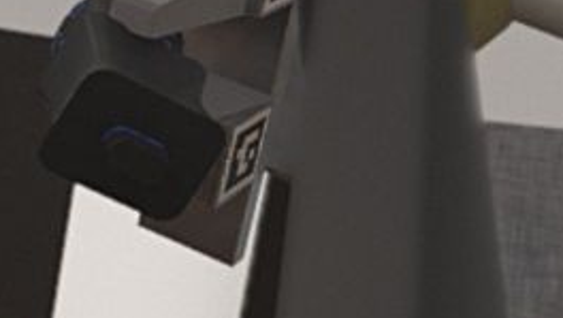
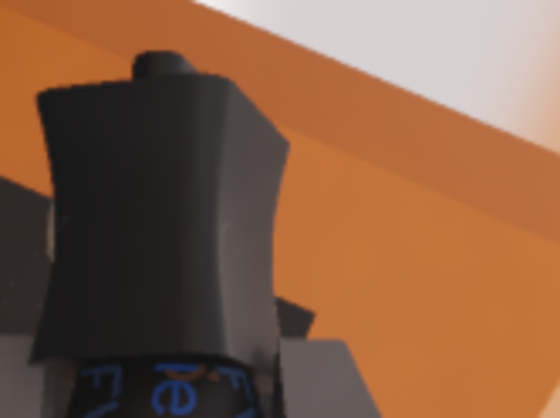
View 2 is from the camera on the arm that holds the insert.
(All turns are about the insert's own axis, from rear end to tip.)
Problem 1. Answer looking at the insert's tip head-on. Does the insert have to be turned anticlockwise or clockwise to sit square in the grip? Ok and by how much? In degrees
20° anticlockwise

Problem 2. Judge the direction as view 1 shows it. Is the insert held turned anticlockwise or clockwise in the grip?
clockwise
